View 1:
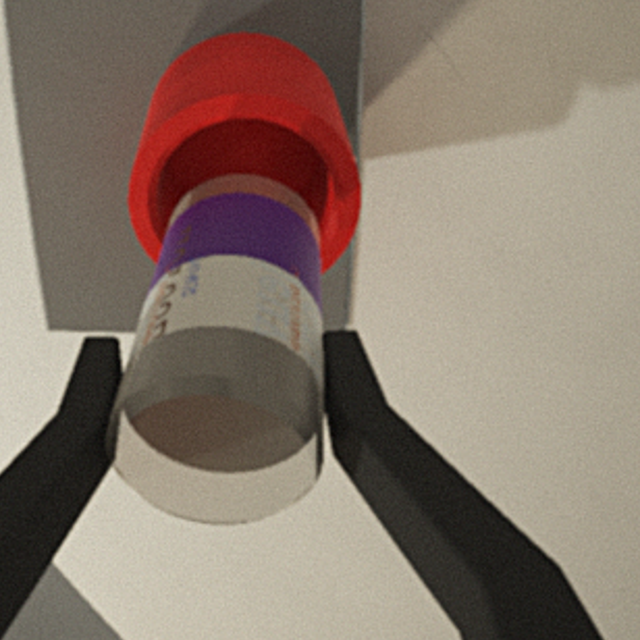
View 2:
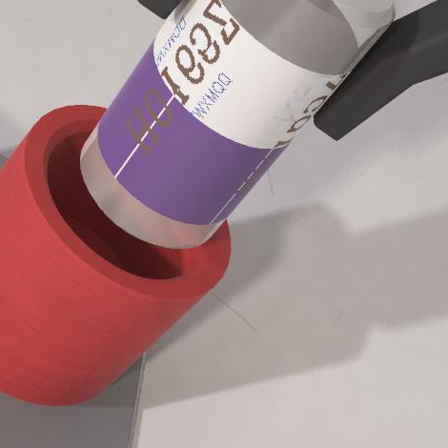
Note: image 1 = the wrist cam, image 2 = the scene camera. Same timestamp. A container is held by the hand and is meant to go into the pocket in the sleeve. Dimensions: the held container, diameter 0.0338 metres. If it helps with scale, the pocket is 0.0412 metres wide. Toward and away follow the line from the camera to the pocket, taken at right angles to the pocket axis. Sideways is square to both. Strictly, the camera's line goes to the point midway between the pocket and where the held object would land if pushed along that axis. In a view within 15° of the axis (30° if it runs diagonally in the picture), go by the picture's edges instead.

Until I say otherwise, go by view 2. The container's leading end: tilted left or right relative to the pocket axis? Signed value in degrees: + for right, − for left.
4

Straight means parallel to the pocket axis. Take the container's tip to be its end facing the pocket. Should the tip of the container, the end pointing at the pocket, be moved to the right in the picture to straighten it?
No

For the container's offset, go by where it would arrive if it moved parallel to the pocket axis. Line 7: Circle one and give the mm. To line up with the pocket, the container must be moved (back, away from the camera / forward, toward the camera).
Back, away from the camera, 4.5 mm

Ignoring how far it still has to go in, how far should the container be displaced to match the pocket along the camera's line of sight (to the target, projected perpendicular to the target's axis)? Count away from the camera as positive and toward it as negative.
+4.5 mm
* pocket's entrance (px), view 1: (245, 204)
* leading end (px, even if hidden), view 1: (244, 238)
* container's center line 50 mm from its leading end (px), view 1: (223, 386)
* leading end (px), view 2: (147, 192)
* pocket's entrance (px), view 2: (133, 198)
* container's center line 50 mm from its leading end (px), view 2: (271, 27)
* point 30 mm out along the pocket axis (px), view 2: (209, 113)
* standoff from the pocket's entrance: 7.2 mm
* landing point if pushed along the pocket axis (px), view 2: (129, 211)
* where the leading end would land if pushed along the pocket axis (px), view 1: (244, 222)

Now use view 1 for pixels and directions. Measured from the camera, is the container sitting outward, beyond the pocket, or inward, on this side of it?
Outward

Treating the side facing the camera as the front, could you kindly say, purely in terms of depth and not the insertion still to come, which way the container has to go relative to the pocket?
Toward the front
